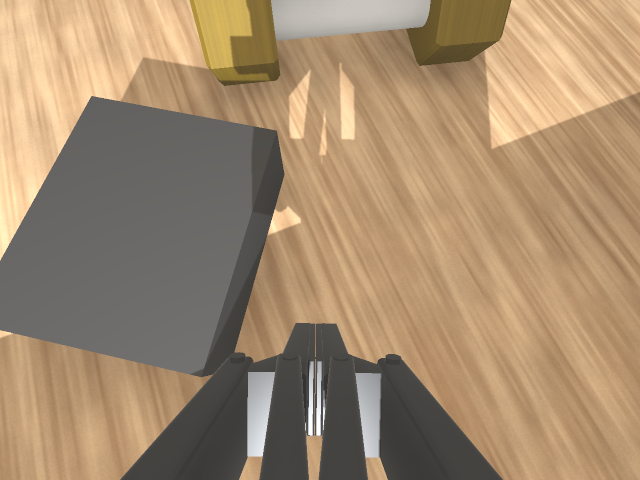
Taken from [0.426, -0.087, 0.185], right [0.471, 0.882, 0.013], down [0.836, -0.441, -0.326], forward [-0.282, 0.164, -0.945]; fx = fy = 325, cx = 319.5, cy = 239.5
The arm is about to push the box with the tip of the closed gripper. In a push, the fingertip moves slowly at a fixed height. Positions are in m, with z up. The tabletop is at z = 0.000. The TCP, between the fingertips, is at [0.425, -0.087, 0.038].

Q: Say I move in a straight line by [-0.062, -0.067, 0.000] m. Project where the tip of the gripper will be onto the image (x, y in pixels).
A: [118, 295]

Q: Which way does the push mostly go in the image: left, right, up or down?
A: left

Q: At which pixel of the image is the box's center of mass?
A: [159, 232]

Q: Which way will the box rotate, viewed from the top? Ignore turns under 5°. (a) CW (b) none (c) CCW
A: a

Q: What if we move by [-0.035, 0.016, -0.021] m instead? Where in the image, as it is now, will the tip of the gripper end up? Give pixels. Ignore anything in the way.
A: [311, 274]

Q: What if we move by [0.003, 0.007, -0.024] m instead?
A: [330, 350]
